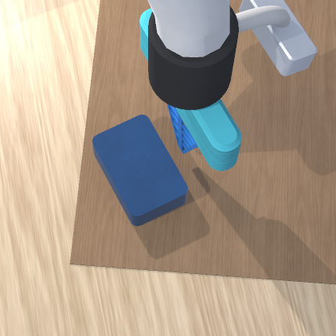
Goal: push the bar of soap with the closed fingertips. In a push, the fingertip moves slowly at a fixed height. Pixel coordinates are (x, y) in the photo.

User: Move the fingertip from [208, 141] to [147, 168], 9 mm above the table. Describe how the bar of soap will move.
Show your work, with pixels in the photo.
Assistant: In the photo, it goes mostly left.
The center of mass is at [139, 169].
The push's line passes through the center of mass.
Pushing left, through the center of mass, slides it with almost no turn.
Answer: It slides along with almost no turn.
